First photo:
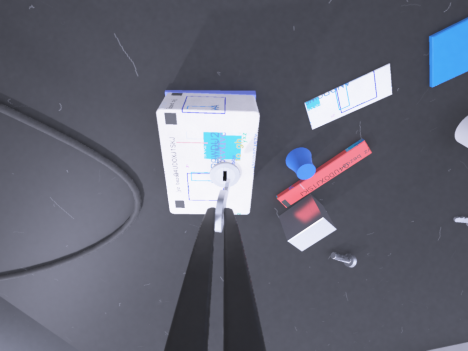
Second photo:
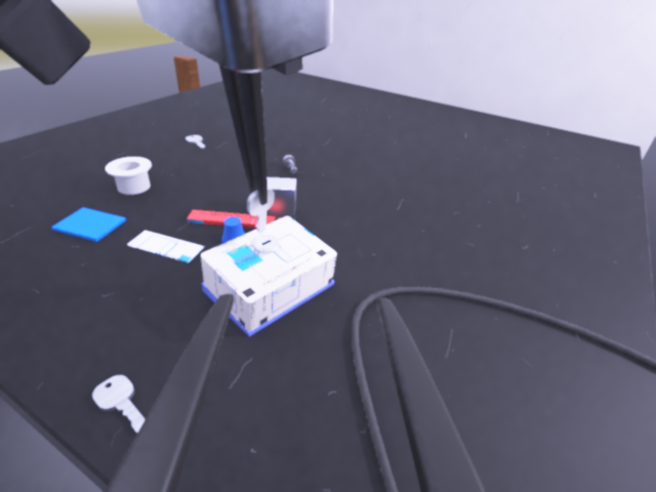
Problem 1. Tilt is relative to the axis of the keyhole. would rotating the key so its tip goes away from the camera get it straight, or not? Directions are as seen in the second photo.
no
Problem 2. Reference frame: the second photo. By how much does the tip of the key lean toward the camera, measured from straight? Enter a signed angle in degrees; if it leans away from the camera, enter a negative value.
-10°
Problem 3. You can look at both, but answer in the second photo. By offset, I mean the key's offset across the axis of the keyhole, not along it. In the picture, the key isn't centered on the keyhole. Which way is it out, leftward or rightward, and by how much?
Leftward, 4.5 mm
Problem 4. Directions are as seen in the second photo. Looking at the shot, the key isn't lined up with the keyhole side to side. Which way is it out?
Left
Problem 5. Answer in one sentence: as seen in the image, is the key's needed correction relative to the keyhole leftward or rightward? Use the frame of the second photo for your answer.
Its needed correction is rightward.
